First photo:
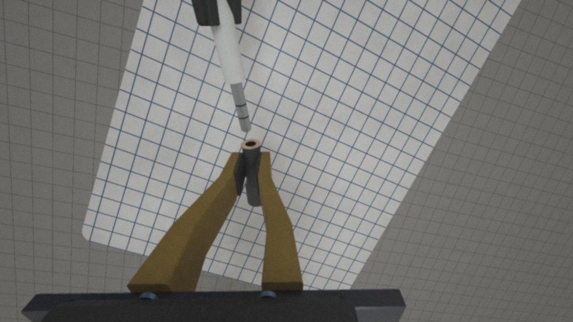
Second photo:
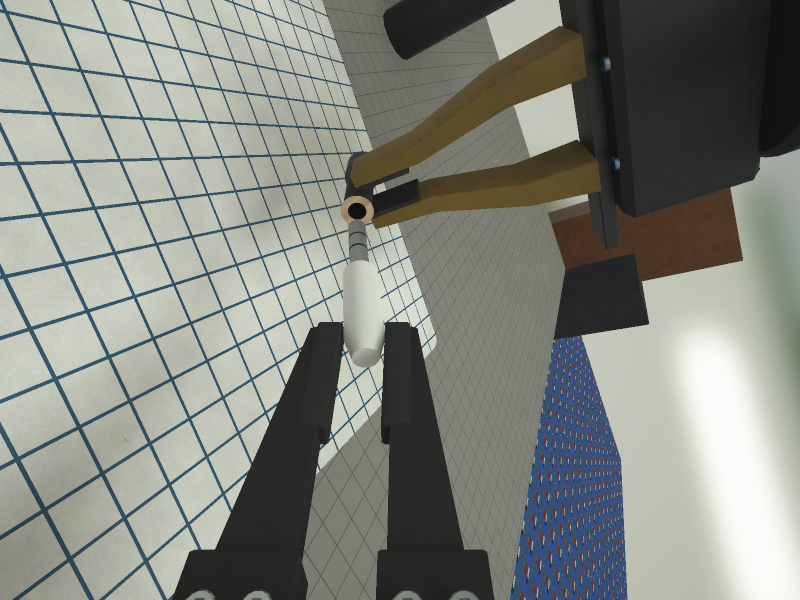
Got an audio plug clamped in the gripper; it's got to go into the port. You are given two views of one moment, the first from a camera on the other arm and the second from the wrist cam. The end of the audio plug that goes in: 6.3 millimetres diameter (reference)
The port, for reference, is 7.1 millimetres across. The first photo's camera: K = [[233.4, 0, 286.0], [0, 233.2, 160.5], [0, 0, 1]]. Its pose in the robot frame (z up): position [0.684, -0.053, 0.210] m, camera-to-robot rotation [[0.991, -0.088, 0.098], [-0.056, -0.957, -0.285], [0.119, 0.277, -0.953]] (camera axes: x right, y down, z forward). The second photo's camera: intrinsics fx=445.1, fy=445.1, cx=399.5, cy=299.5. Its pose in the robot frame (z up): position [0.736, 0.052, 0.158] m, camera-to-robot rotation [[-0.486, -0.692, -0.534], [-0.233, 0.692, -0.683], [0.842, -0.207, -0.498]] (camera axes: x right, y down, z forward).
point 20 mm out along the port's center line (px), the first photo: [247, 113]
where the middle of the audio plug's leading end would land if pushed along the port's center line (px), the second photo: [358, 215]
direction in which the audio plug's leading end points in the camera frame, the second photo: [-0.11, -0.64, 0.76]
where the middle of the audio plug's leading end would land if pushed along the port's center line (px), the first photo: [248, 143]
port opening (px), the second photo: [357, 211]
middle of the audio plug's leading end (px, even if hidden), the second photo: [356, 226]
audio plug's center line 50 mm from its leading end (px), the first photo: [225, 37]
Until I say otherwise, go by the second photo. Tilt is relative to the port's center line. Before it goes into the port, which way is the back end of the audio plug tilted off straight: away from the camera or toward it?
The back end is tilted 2° away from the camera.
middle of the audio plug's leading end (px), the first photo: [246, 130]
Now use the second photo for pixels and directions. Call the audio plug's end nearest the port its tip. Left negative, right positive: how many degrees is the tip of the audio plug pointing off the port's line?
-6°
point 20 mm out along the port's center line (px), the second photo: [353, 237]
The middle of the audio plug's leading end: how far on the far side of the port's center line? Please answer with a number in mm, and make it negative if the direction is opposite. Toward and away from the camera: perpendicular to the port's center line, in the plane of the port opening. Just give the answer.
+1.5
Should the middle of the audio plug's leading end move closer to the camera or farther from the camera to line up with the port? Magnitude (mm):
closer, 1.5 mm
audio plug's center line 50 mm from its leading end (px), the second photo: [363, 317]
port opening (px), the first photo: [250, 143]
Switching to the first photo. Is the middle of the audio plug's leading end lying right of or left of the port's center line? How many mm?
left, 1.4 mm
